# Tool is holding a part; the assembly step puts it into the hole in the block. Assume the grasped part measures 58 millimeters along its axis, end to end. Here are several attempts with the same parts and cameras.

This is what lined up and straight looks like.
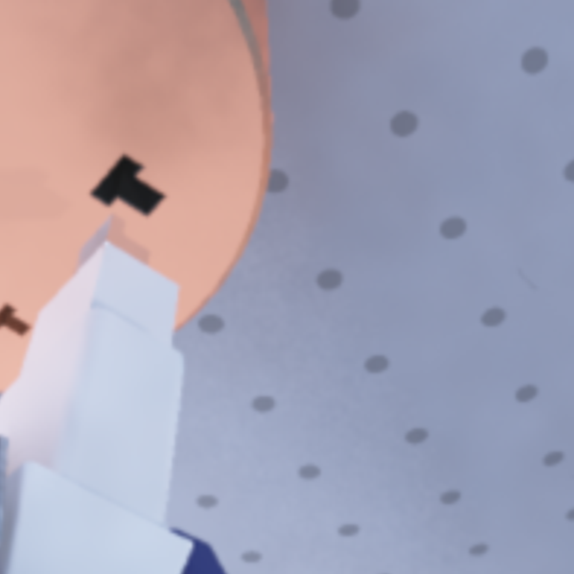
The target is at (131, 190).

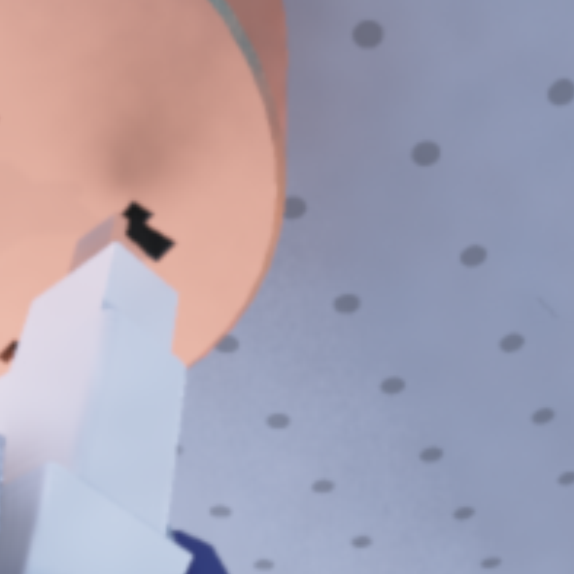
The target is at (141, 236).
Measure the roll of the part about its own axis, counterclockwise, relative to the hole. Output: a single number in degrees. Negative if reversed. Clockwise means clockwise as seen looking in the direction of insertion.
-10.0
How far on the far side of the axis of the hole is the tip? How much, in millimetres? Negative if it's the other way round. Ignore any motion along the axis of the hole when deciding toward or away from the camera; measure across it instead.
-4

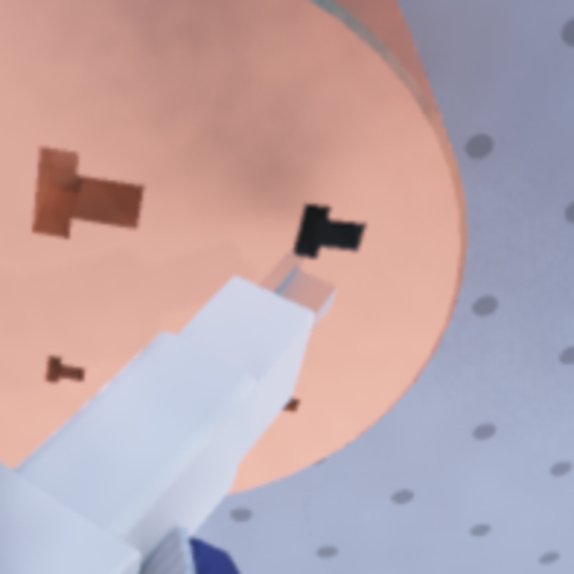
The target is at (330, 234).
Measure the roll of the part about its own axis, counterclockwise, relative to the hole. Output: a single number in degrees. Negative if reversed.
+1.2

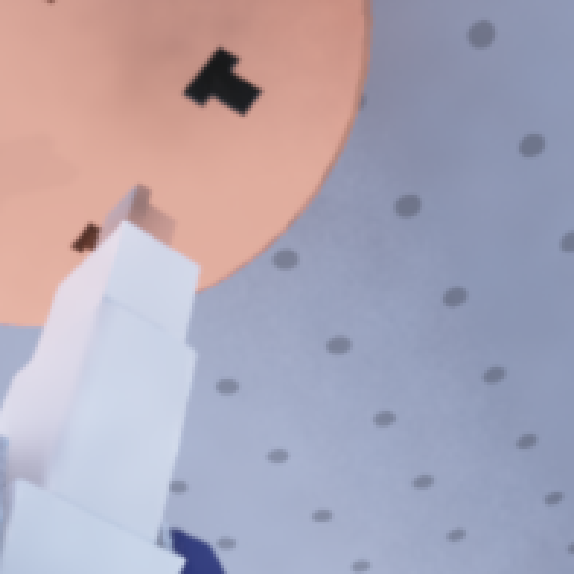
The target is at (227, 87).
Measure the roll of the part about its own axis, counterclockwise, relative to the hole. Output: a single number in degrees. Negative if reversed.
-1.4
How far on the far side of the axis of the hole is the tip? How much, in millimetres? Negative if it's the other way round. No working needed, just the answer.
+10

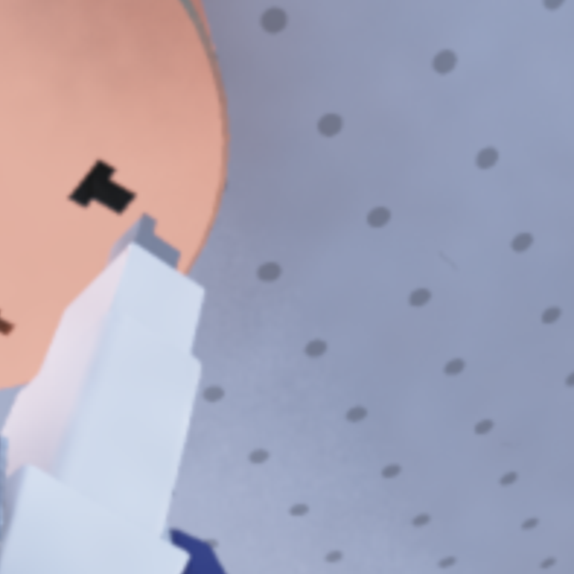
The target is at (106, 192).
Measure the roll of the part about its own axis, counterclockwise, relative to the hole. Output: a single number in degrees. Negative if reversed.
0.0
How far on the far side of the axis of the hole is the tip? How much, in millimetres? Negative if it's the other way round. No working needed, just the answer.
-8

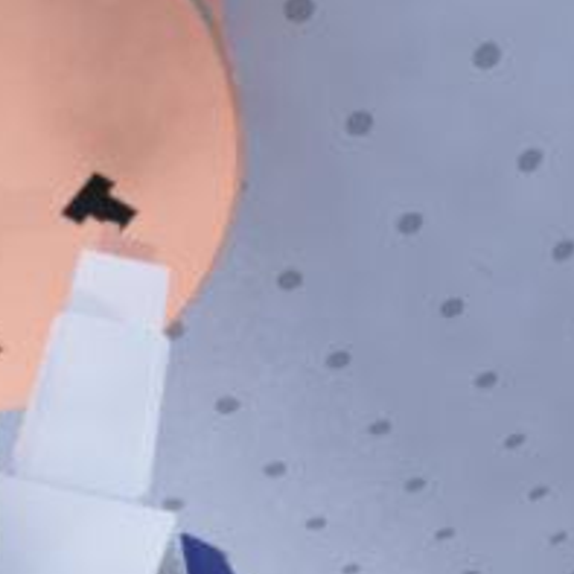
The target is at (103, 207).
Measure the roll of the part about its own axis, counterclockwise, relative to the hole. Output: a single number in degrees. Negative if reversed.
+23.4
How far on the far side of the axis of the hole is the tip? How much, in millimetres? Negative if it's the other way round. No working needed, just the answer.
-1

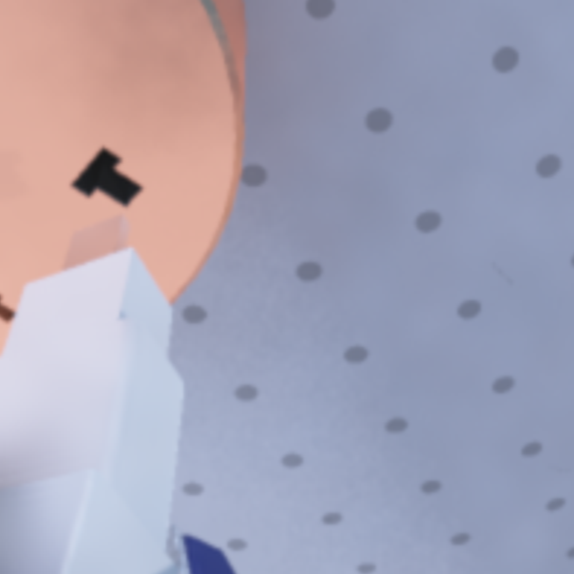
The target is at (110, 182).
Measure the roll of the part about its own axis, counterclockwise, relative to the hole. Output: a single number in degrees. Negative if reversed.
-27.0
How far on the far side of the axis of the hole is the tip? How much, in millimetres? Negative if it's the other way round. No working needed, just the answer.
-3

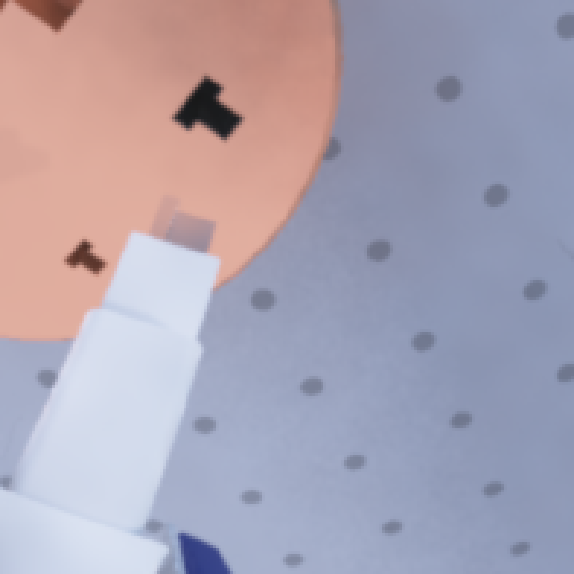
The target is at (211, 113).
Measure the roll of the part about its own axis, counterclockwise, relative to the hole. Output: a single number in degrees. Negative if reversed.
+22.0
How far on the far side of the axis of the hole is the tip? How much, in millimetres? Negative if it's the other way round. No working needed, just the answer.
+4
